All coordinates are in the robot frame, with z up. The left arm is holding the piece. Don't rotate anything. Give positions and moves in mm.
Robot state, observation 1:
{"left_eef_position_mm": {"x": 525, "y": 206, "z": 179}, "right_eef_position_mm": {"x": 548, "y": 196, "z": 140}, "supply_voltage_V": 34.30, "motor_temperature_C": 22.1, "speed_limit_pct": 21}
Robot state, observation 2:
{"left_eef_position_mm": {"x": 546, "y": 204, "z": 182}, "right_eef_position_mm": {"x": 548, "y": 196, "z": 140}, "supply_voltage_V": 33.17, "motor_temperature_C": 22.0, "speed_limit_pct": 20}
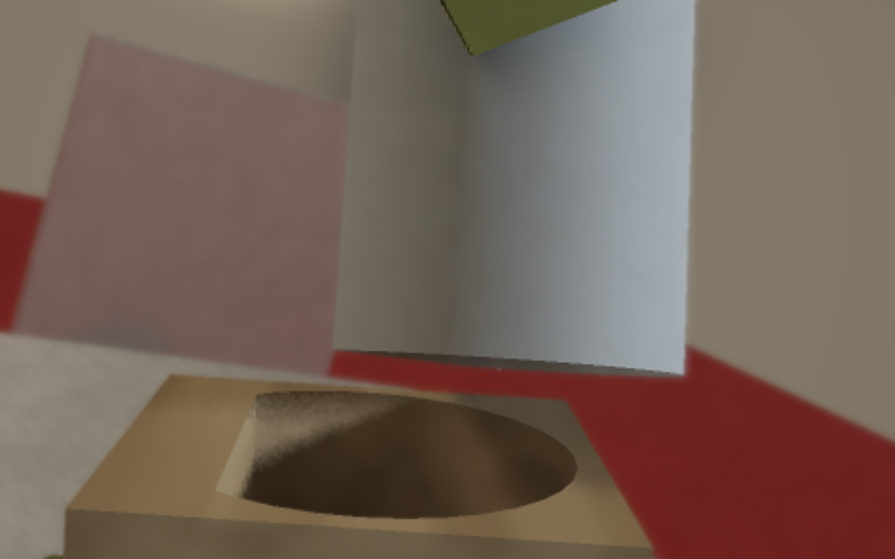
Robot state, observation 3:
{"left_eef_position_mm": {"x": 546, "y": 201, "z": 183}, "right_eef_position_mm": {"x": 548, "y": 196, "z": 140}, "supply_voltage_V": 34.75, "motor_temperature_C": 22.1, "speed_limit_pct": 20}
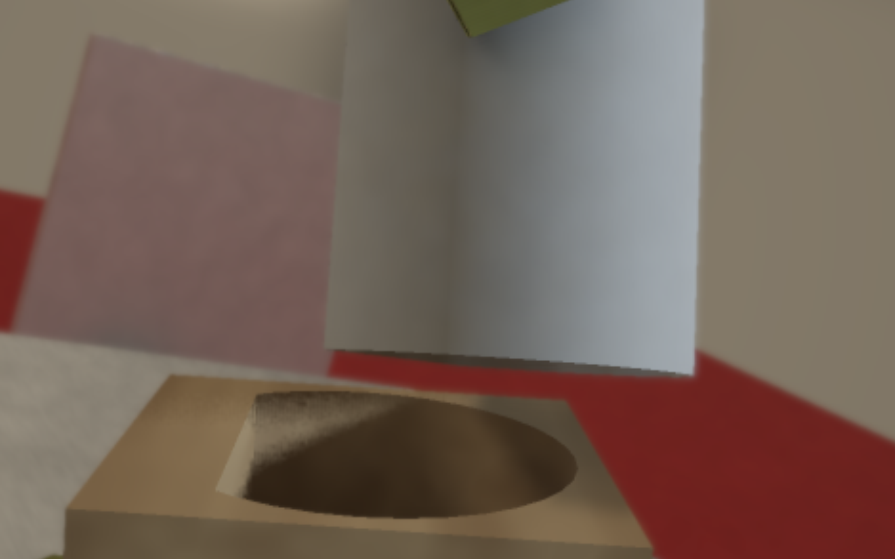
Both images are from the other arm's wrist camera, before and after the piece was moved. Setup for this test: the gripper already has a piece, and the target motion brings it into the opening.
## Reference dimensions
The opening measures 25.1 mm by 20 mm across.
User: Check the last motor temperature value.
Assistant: 22.1 C
